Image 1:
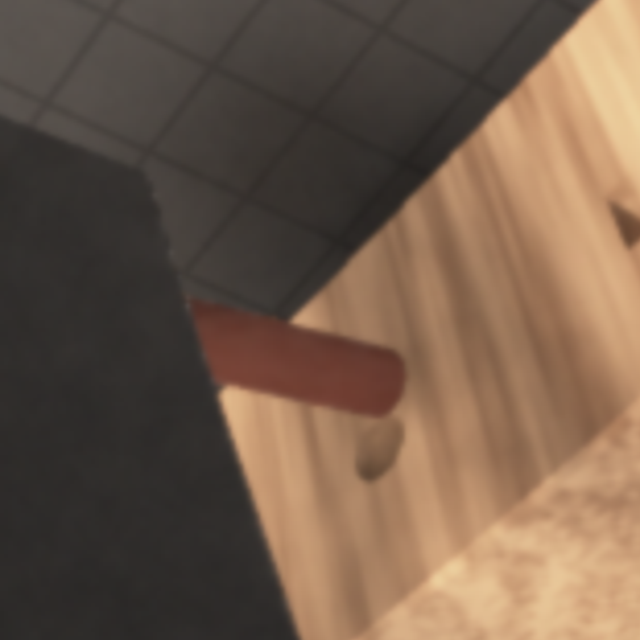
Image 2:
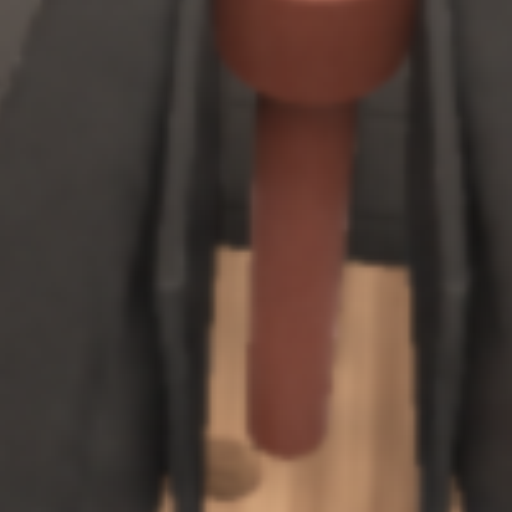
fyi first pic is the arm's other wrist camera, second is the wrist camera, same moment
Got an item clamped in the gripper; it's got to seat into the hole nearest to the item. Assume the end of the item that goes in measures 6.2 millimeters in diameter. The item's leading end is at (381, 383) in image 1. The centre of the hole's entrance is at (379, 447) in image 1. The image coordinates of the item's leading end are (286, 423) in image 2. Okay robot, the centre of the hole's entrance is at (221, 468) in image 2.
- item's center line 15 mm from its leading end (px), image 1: (243, 350)
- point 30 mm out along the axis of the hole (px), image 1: (93, 308)
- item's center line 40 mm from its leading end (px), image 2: (307, 90)
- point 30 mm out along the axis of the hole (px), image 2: (262, 168)
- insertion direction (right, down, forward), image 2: [-0.16, 0.83, 0.54]
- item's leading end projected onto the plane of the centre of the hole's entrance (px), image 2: (282, 451)
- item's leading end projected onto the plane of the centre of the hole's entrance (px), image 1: (408, 396)
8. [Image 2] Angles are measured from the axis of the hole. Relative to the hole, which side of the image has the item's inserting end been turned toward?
Right
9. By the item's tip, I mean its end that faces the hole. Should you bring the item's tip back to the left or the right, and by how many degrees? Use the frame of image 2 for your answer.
The left, 3.1°
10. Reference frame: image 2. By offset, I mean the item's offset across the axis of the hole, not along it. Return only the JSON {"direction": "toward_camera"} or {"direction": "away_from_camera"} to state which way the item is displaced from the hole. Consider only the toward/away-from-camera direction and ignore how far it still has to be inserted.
{"direction": "away_from_camera"}
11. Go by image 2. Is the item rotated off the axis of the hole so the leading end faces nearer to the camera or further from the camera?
further
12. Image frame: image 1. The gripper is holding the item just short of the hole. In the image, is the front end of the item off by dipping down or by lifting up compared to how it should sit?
up
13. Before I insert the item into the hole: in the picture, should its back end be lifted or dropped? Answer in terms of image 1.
Lifted
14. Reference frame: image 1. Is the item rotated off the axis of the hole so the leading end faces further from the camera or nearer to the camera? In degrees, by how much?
further, 8.7 deg
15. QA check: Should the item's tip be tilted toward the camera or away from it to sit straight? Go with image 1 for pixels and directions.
The tip should be tilted 8.7° toward the camera.
